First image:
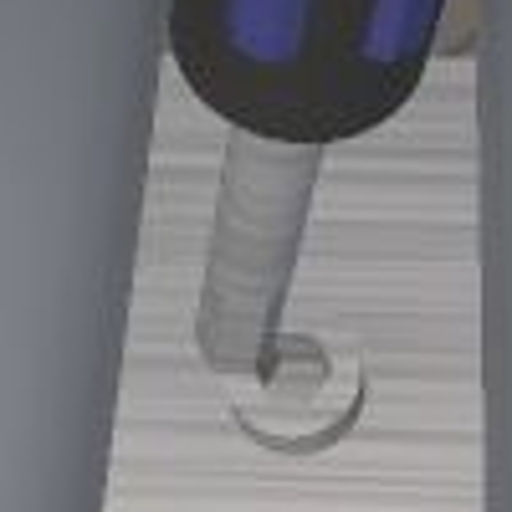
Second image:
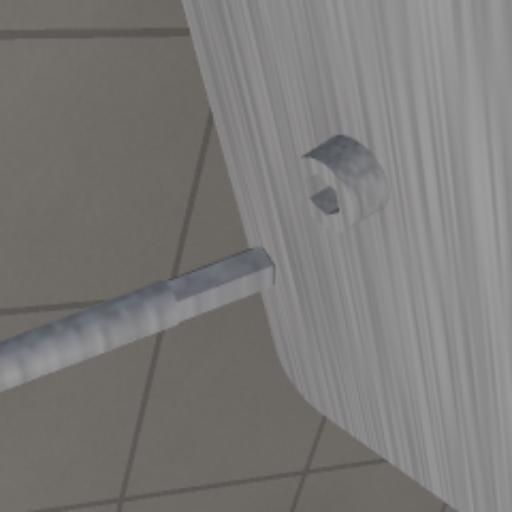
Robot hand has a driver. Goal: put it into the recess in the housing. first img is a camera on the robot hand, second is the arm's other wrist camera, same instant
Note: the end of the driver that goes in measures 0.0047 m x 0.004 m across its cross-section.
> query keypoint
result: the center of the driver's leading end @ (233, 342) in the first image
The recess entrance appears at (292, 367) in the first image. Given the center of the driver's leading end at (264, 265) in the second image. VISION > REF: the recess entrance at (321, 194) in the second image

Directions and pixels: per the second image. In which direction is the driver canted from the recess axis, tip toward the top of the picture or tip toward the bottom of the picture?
Down
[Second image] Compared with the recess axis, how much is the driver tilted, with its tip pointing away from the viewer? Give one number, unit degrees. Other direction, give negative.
2
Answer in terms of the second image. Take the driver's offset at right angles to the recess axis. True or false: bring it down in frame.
False
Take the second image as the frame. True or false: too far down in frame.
True
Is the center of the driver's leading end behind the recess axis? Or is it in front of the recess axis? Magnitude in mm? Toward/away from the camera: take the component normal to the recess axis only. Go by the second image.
Behind, 1 mm
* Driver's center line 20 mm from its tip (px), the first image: (268, 175)
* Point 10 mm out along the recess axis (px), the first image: (280, 310)
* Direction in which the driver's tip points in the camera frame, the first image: [-0.10, 0.59, 0.80]
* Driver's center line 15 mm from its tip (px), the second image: (119, 321)
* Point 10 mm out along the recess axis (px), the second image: (232, 250)
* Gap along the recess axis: 8 mm
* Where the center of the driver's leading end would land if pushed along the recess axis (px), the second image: (335, 221)
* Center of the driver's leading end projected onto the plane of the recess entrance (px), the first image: (245, 386)
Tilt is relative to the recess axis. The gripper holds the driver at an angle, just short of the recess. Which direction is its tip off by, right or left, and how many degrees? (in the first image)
Left, 11 degrees
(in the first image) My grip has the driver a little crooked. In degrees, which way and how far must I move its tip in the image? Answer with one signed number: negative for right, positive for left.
-11°
